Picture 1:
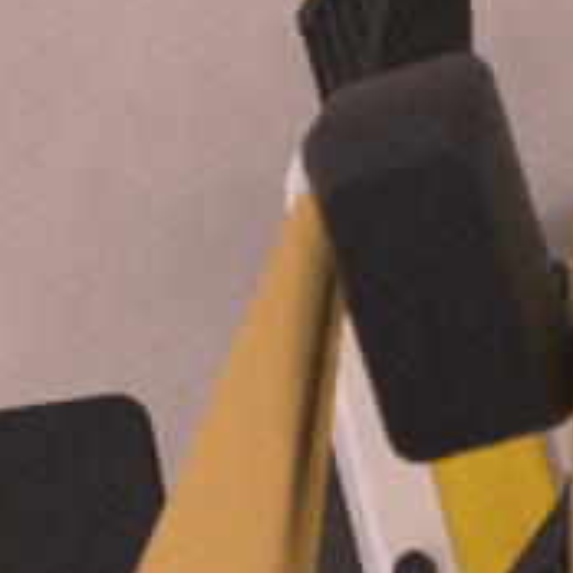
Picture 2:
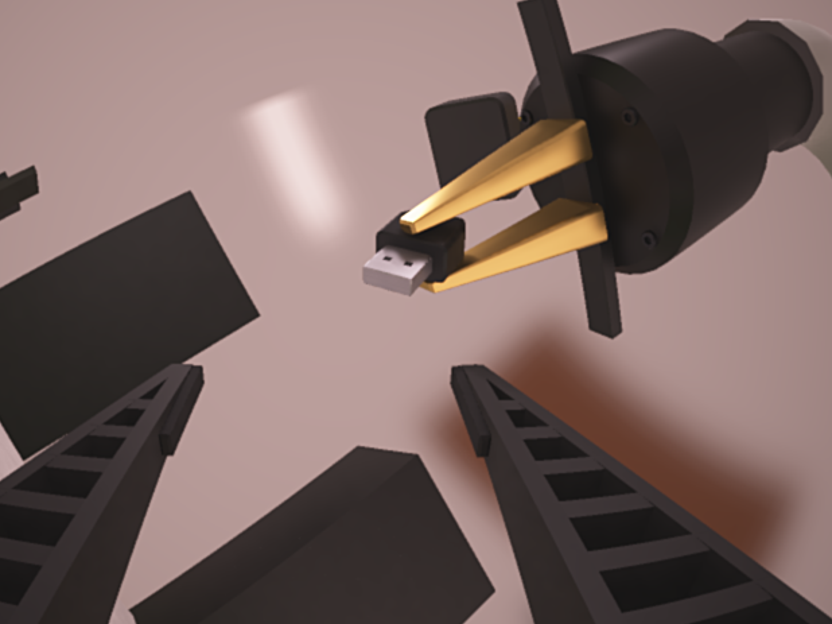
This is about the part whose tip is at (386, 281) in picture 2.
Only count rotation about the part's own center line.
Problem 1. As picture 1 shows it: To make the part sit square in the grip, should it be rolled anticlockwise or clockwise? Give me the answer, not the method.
Clockwise
